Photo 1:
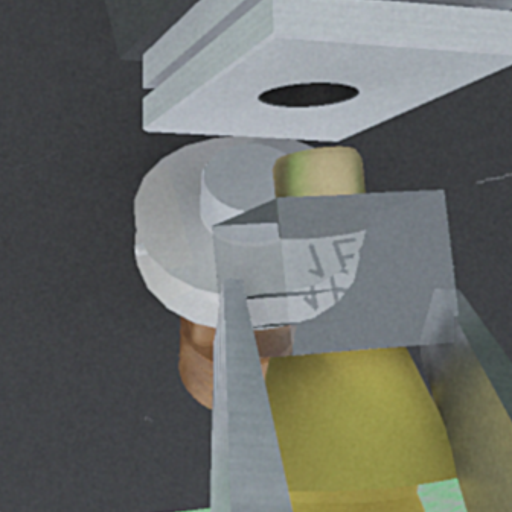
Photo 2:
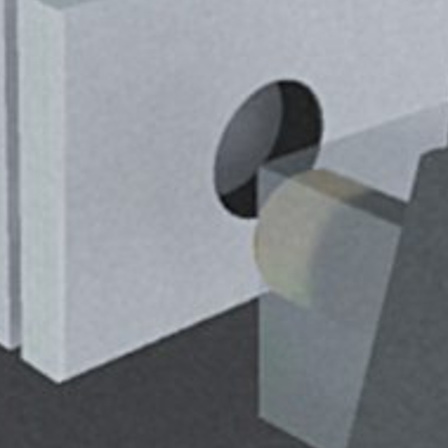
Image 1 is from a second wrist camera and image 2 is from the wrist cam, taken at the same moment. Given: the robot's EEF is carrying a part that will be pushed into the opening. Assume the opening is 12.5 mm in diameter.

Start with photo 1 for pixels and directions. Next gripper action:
Tilt the part's back end 4.8 deg left, pivoting on its tip. Shift the part 1 mm left and 6 mm farther from the camera. Then slide it straight in.
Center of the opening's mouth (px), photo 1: (308, 95)
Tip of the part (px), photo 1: (315, 156)
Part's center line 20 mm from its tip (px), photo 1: (332, 314)
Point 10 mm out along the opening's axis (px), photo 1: (309, 170)
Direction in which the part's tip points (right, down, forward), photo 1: [-0.08, -0.99, 0.09]
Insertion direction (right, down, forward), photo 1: [0.00, -1.00, 0.09]
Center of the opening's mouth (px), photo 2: (270, 150)
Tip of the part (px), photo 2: (298, 228)
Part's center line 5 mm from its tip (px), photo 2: (341, 248)
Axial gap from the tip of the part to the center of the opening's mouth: 9 mm
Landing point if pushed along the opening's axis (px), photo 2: (220, 187)
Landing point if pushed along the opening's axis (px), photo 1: (314, 83)

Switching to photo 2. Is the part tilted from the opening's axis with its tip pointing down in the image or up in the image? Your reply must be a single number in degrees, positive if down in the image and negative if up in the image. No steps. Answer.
3.0
